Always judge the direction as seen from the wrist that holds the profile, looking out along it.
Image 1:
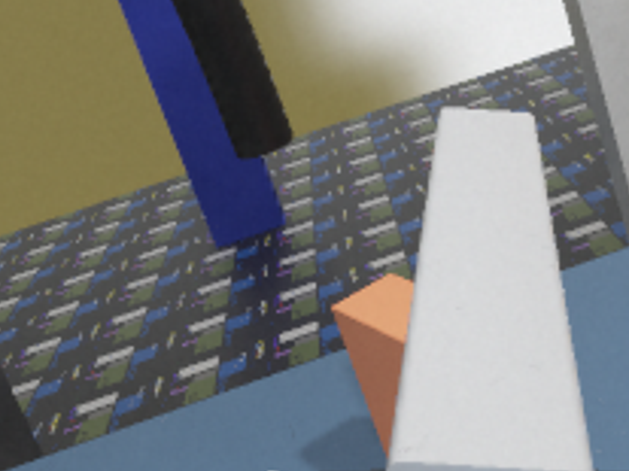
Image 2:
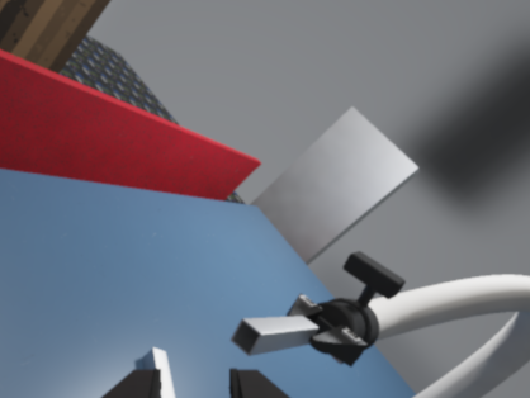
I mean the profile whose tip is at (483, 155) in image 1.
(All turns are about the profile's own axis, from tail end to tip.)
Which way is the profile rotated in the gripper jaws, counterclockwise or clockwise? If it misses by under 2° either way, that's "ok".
clockwise

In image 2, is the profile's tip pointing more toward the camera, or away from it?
toward
